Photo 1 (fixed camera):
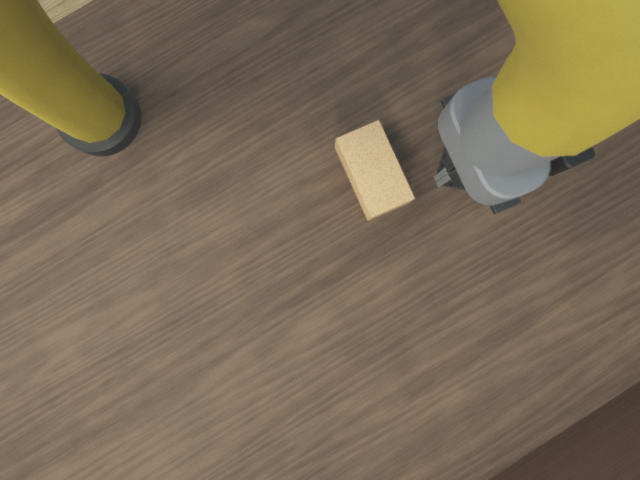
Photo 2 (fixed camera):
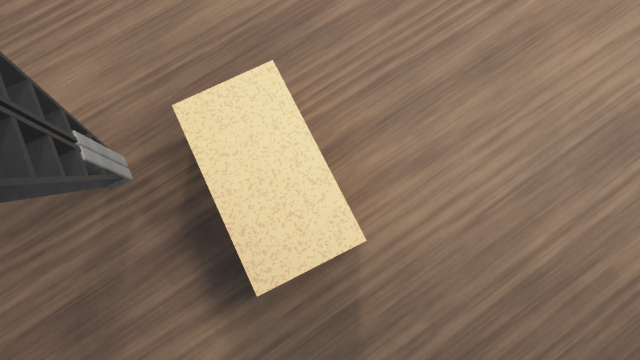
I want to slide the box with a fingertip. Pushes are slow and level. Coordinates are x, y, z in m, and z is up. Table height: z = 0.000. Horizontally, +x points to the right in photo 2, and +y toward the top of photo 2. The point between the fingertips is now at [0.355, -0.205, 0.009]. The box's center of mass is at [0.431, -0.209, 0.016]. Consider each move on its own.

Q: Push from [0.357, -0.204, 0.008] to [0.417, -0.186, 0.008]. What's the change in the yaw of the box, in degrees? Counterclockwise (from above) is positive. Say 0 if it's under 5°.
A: -22

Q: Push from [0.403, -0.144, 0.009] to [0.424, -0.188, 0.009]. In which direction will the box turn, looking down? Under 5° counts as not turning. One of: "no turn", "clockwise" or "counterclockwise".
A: no turn

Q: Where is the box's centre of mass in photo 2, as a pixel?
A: [270, 178]

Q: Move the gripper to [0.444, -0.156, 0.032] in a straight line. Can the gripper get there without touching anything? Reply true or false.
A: false

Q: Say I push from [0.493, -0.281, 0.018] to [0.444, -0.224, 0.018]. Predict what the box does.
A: It slides along with almost no turn.

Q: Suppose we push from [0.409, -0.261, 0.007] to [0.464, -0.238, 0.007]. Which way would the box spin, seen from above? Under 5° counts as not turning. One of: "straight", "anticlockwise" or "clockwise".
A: anticlockwise

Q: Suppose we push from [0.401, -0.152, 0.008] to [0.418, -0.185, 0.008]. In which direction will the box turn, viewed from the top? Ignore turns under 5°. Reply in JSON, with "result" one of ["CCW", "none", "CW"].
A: {"result": "none"}

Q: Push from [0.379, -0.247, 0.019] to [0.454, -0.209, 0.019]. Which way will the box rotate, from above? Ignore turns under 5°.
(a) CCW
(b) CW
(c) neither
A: a

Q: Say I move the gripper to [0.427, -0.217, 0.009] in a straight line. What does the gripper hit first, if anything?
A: The box

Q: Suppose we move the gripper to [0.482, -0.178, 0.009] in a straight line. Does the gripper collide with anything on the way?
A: Yes

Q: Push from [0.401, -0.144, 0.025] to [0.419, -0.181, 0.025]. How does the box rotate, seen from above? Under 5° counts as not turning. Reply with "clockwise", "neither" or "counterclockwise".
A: neither

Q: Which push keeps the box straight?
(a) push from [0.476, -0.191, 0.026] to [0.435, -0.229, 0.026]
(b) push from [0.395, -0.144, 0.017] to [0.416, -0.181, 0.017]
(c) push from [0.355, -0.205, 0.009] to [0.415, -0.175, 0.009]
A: (b)

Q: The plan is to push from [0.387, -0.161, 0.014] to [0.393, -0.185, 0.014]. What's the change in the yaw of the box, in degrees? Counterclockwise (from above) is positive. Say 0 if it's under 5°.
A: 10
